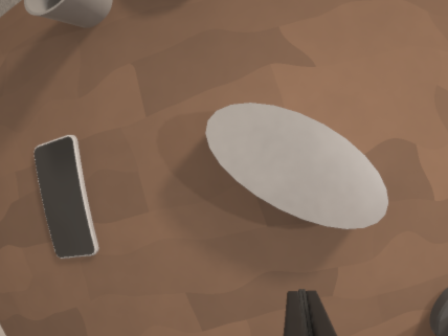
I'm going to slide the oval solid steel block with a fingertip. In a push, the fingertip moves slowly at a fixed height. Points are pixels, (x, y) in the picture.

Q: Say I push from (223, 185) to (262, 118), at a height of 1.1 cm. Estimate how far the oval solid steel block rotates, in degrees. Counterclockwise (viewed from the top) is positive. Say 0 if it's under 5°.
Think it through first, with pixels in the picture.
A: In the picture, it goes mostly up.
The center of mass is at (299, 165).
The push's line passes left of the center of mass.
Pushing up, left of the center of mass, turns it clockwise.
Answer: -34
